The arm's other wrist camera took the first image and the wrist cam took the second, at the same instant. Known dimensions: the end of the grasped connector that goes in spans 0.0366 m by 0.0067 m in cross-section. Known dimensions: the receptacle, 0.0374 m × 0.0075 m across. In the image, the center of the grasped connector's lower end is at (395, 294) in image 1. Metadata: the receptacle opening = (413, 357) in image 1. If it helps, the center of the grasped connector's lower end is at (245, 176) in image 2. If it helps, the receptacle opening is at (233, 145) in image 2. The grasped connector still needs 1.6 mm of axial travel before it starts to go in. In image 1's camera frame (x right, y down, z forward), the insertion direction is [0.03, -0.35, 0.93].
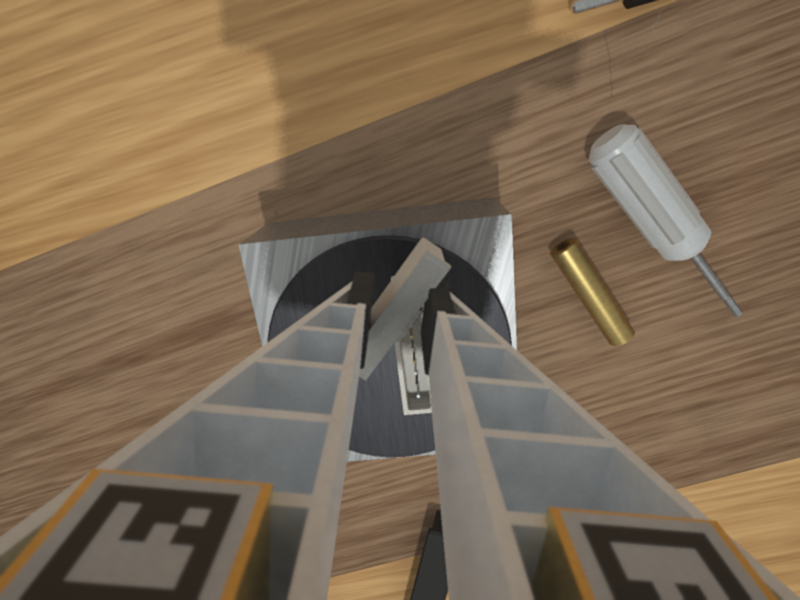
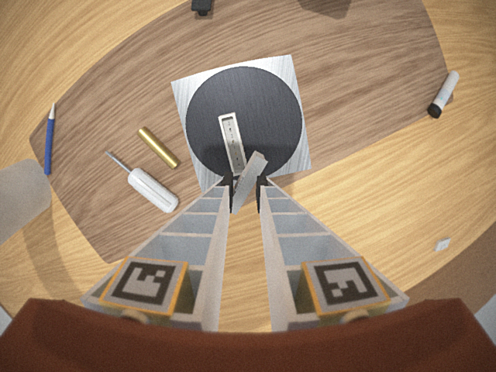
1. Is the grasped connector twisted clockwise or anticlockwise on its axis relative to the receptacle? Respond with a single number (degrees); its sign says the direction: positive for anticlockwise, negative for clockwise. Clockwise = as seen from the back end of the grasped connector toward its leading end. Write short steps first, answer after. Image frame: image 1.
Across its leading end, its midline runs from (385, 288) to (404, 300)
Matched to the receptacle, that would run from (383, 295) to (406, 293)
So it's rolled about 41° clockwise
Final answer: -41
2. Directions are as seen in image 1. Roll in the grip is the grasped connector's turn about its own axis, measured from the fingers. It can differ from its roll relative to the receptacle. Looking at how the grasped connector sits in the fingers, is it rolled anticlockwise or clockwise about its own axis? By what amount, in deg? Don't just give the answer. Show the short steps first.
Across its leading end, its midline runs from (385, 288) to (404, 300)
Square in the fingers, that would run from (383, 293) to (406, 295)
So it's rolled about 29° clockwise
Final answer: clockwise, 29 degrees
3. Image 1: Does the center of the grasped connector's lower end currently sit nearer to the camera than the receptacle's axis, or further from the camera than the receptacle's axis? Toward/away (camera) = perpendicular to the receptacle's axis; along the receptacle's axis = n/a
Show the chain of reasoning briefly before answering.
Leading end at (395, 294), receptacle at (413, 357)
Gap along the axis ≈ 1.6 mm
Pushed straight in, it lands at (395, 292)
Its miss has a component of 64.2 px nearer to the camera
Scale that way ≈ 3.08 px/mm
Offset = 64.2 / 3.08 = 20.8 mm
Final answer: nearer
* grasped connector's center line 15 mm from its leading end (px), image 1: (395, 313)
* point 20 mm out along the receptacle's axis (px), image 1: (413, 391)
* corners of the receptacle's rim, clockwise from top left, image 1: (393, 301), (419, 299), (431, 408), (407, 410)
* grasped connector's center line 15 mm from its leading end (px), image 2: (245, 184)
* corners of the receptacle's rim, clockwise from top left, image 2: (220, 118), (232, 115), (245, 171), (234, 173)
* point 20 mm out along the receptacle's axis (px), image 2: (233, 152)
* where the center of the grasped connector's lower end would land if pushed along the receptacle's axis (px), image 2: (245, 175)
